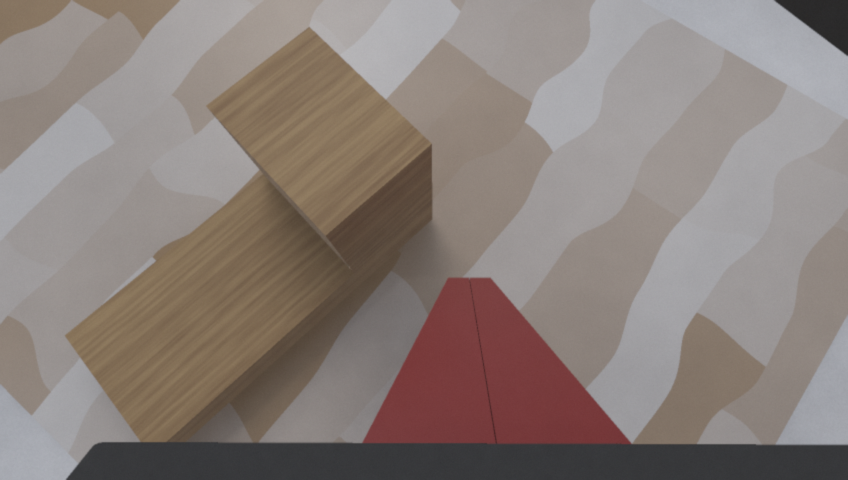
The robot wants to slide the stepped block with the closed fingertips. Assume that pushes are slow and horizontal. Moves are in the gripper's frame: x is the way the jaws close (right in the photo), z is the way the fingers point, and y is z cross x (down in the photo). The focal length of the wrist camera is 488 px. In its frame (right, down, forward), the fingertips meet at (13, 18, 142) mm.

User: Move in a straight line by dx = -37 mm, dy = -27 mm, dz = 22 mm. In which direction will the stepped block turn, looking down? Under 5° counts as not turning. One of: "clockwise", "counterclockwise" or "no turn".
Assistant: counterclockwise
